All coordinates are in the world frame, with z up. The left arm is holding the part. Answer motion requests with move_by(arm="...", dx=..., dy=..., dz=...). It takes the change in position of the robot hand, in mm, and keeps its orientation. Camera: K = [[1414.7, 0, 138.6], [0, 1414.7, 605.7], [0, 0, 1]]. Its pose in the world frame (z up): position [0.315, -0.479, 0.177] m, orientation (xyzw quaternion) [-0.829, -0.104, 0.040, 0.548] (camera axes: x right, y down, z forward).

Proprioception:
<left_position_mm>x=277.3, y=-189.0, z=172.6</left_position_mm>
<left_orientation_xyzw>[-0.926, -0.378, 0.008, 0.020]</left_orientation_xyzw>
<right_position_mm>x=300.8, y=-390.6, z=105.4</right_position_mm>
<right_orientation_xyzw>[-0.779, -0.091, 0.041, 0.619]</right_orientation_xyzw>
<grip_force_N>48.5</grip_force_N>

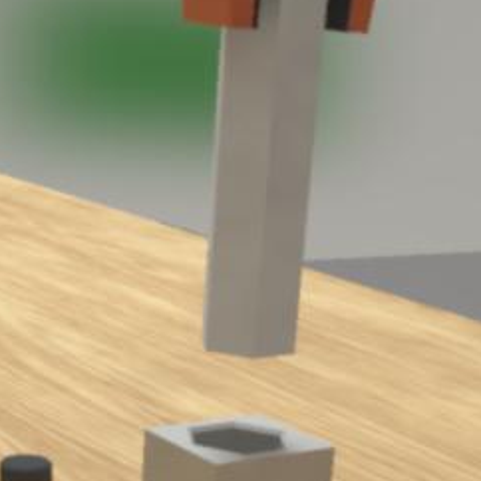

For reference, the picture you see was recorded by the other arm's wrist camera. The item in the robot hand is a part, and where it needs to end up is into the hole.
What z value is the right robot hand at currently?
105.4 mm
